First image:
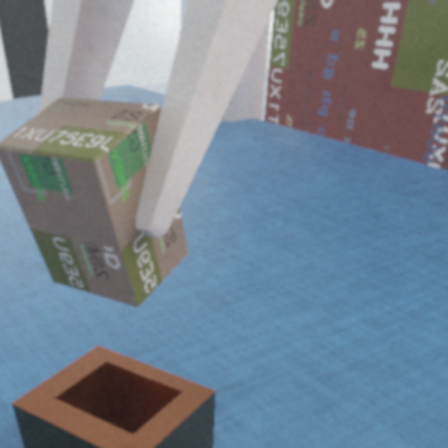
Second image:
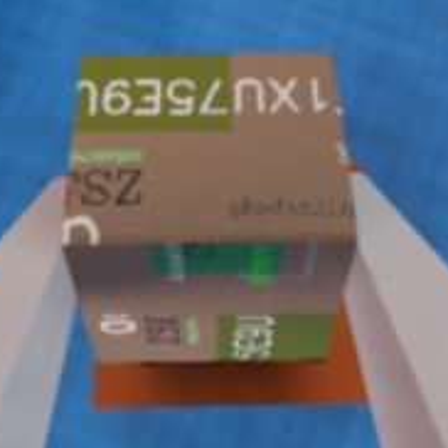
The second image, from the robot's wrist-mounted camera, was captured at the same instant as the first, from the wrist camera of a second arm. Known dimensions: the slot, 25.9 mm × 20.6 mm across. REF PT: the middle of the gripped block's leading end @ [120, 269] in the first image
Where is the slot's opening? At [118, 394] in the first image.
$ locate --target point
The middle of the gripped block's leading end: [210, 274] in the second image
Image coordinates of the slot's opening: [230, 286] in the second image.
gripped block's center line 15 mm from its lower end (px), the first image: [99, 203]
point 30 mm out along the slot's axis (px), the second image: [228, 253]
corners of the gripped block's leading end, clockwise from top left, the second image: [112, 202], [305, 199], [320, 356], [101, 359]
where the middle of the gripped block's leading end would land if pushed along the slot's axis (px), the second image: [216, 305]
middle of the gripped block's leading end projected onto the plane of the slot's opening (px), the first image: [131, 392]
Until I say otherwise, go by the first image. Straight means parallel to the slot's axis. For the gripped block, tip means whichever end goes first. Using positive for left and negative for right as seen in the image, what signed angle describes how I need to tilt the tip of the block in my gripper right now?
11.2°
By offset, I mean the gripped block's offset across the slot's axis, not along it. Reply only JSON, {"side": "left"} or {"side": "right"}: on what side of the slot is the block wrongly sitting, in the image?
{"side": "right"}
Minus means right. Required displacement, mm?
3.3 mm
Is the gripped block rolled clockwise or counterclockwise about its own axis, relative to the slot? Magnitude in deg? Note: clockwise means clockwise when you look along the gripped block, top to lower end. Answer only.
0.0 deg
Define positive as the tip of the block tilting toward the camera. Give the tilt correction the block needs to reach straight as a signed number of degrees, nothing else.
10.0
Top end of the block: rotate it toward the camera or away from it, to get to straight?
Away
